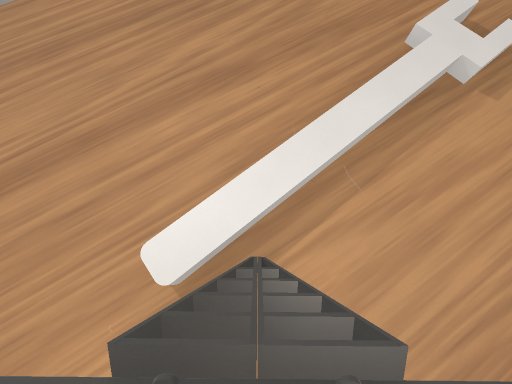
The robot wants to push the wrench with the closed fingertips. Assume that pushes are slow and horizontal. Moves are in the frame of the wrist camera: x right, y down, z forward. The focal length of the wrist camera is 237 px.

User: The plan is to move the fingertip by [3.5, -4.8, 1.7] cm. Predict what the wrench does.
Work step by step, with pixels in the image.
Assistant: The push goes from [257, 268] to [325, 164].
In the image, it goes mostly up.
The center of mass is at [367, 108].
The push's line passes through the center of mass.
Pushing up, through the center of mass, slides it with almost no turn.
Answer: It slides along with almost no turn.
